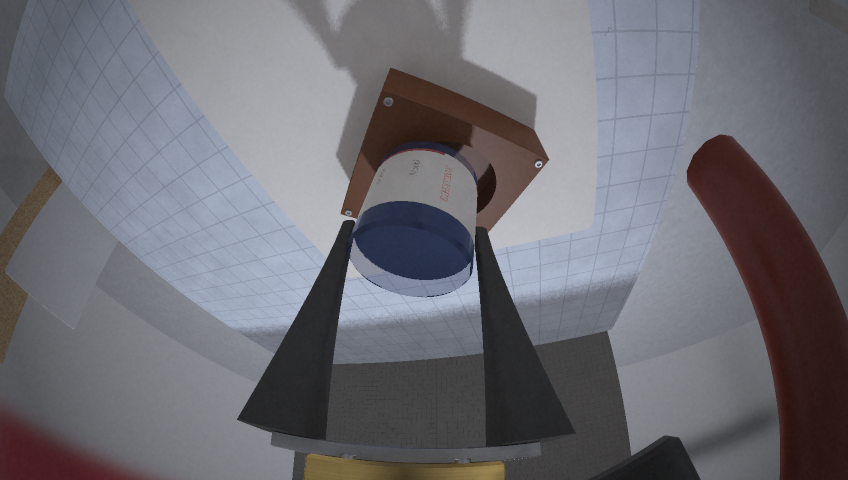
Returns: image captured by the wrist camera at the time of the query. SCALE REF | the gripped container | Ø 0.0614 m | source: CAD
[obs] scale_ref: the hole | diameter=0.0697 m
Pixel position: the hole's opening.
(443, 186)
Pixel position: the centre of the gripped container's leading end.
(427, 181)
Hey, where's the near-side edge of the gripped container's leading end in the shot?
(425, 142)
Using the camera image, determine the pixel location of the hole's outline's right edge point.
(495, 187)
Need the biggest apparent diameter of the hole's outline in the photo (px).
106 px
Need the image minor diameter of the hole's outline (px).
81 px
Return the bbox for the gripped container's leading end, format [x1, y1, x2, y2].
[381, 142, 473, 214]
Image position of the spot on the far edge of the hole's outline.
(443, 223)
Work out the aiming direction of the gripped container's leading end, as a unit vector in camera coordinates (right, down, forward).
[0.14, -0.77, 0.62]
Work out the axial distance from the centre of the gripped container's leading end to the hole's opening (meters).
0.0079 m
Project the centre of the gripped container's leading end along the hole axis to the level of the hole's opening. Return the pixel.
(427, 174)
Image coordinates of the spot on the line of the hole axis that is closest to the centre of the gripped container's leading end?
(443, 194)
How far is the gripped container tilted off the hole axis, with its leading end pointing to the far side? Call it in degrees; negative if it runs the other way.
-0.3
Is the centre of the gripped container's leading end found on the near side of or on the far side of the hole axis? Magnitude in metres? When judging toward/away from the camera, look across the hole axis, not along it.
near side, 0.0108 m
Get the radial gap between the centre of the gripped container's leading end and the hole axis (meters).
0.0149 m
